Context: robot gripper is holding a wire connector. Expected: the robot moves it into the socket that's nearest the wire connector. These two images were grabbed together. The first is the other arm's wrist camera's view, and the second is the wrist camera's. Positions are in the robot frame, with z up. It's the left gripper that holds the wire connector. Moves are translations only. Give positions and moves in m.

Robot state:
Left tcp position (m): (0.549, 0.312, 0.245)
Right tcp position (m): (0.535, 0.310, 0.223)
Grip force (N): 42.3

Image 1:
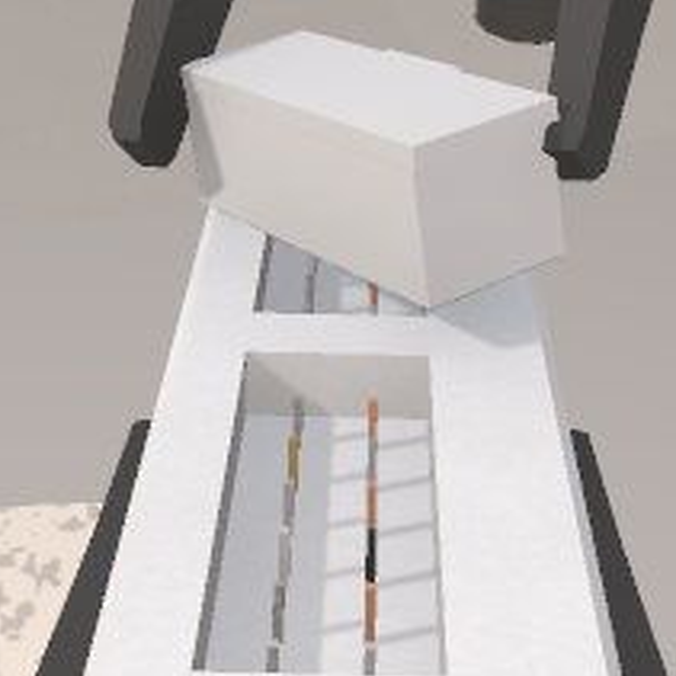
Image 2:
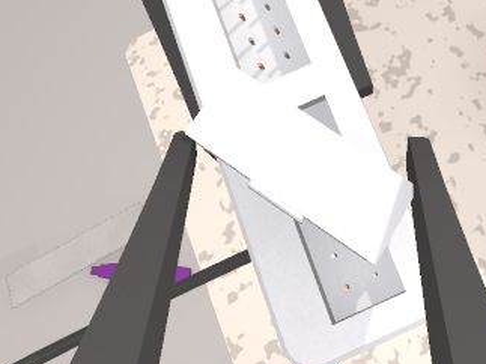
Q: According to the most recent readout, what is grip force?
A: 42.3 N
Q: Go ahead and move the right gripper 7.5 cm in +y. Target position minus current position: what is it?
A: (0.000, 0.075, 0.000)
